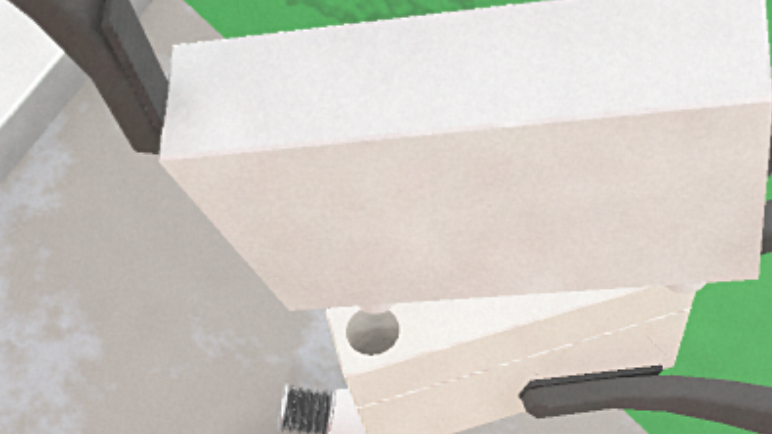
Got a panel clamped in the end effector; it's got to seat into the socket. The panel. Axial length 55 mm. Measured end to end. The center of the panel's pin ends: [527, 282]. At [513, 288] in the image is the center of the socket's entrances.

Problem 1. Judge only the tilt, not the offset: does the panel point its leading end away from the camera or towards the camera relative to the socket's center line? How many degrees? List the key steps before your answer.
If it were straight, the panel would be seen about 28° from end-on
It's seen about 26° from end-on
Its tail end leans 28 - 26 = 2° towards the camera, so its leading end points away from the camera
So: away, 2 deg

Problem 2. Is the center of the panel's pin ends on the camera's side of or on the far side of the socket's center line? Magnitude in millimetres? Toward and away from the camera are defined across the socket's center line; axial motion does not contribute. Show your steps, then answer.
Leading end at [527, 282], socket at [513, 288]
Gap along the axis ≈ 8.8 mm
Pushed straight in, it lands at [527, 308]
Its miss has a component of 20.2 px towards the camera
Scale that way ≈ 5.61 px/mm
Offset = 20.2 / 5.61 = 3.6 mm
So: camera's side, 3.6 mm

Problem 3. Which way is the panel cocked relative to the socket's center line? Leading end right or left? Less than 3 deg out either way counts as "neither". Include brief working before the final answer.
Leading end at [527, 282]
50 mm back along its center line: [458, 94]
If it were straight, that would be at [526, 71]
The difference has a component of 68.0 px left
At about 9.03 px/mm, that's 68.0 / 9.03 = 7.5 mm
Its tail end leans asin(7.5 / 50) = 9° that way, so its leading end points right
So: right

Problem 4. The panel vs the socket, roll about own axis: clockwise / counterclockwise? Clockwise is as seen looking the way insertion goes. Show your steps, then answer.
Across its leading end, its midline runs from [355, 294] to [710, 269]
Matched to the socket, that would run from [361, 344] to [697, 218]
So it's rolled about 18° clockwise
So: clockwise

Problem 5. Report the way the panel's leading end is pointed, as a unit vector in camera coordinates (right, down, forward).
[0.21, 0.33, 0.92]

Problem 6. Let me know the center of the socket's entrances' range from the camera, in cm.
18.2 cm
